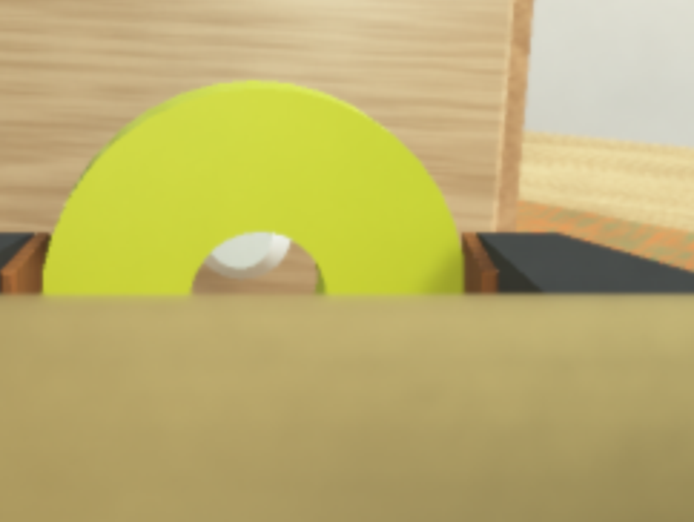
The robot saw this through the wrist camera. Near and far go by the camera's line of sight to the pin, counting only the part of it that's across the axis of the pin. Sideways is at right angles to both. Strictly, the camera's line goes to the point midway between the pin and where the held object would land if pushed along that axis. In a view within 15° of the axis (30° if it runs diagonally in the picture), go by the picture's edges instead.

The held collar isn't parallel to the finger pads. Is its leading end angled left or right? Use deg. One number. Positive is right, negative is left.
-7
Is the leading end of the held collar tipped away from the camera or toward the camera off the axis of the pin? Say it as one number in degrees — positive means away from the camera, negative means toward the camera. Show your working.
Leading end at (253, 278)
10 mm back along its center line: (260, 308)
If it were straight, that would be at (240, 312)
The difference has a component of 10.9 px toward the camera
At about 9.75 px/mm, that's 10.9 / 9.75 = 1.1 mm
Its tail end leans asin(1.1 / 10) = 6° that way, so its leading end points away from the camera
Answer: 6
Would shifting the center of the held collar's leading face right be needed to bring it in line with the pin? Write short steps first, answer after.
Leading end at (253, 278), pin at (238, 235)
Gap along the axis ≈ 10.6 mm
Pushed straight on, it lands at (264, 248)
Its miss has a component of 28.6 px right
Scale that way ≈ 8.68 px/mm
Offset = 28.6 / 8.68 = 3.3 mm
Answer: no
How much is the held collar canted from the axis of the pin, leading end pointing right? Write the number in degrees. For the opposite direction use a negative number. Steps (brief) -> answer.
Leading end at (253, 278)
10 mm back along its center line: (260, 308)
If it were straight, that would be at (240, 312)
The difference has a component of 17.1 px right
At about 10.31 px/mm, that's 17.1 / 10.31 = 1.7 mm
Its tail end leans asin(1.7 / 10) = 10° that way, so its leading end points left
Answer: -10
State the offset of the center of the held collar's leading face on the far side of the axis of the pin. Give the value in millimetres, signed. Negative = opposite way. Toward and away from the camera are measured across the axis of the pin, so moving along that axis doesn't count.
0.3
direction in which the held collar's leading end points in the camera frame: [-0.13, -0.14, 0.98]
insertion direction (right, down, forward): [0.07, -0.19, 0.98]
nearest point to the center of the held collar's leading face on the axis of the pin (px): (225, 264)
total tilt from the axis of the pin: 12 degrees
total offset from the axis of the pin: 3.3 mm
